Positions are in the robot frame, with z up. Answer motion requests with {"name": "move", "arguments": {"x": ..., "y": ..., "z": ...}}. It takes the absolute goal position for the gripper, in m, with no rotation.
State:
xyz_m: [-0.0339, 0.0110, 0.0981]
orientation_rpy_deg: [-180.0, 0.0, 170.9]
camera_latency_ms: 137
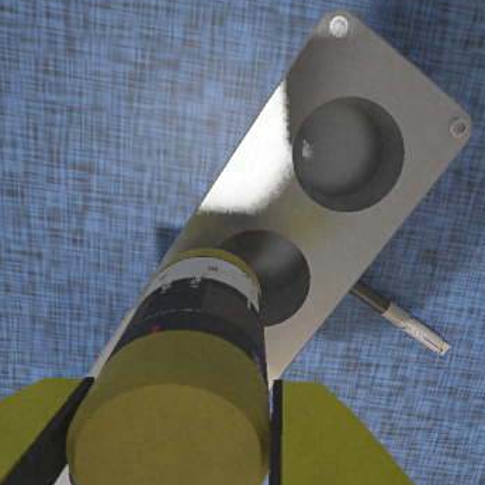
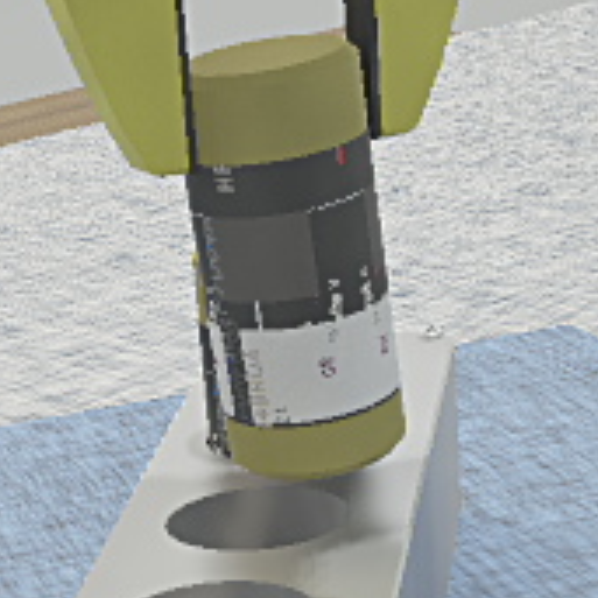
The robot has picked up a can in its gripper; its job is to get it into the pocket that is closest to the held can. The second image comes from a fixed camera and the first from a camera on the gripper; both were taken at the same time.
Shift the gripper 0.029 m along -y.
{"name": "move", "arguments": {"x": -0.0339, "y": -0.0180, "z": 0.0981}}
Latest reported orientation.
[-180.0, 0.0, 170.9]
